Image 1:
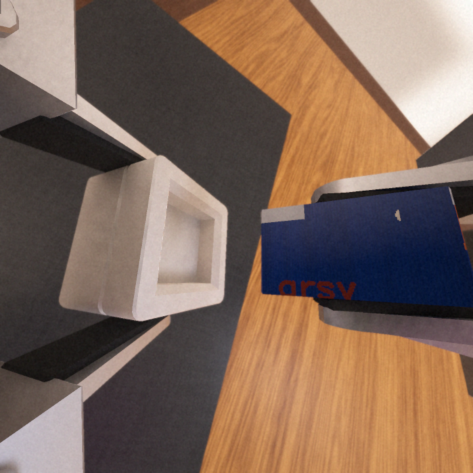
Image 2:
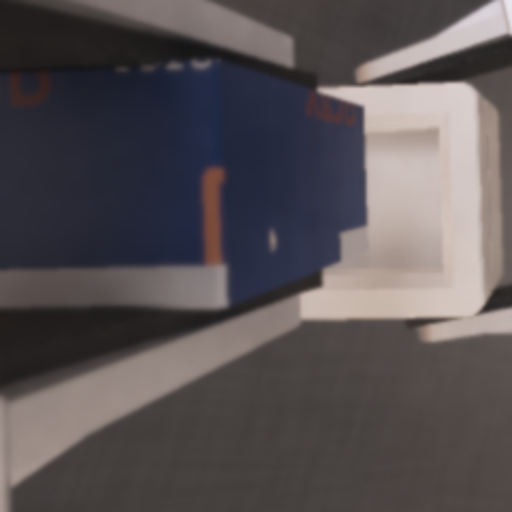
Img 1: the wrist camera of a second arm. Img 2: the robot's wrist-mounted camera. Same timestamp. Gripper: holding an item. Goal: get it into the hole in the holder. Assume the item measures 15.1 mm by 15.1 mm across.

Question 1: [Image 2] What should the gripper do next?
Shift the item 3.3 mm toward the bottom of the picture. Then guide it straight in.

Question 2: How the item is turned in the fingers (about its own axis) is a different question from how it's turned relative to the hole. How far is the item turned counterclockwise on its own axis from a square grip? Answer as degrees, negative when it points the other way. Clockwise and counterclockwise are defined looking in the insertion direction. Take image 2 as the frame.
0
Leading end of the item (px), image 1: (270,255)
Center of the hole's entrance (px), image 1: (198,243)
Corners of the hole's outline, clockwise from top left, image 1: (175,189), (219,218), (216,283), (163,285)
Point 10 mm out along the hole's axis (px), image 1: (234,241)
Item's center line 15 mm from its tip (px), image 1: (351,253)
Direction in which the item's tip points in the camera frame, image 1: [-0.92, 0.07, 0.39]
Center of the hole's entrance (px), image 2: (365,202)
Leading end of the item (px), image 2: (297,180)
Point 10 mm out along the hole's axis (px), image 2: (336,206)
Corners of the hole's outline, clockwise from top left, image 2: (291,131), (436,126), (440,275), (295,278)
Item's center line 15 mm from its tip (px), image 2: (210,183)
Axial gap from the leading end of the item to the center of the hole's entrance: 18.4 mm
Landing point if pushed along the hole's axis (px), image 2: (360,178)
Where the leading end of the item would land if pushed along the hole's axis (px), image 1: (199,256)
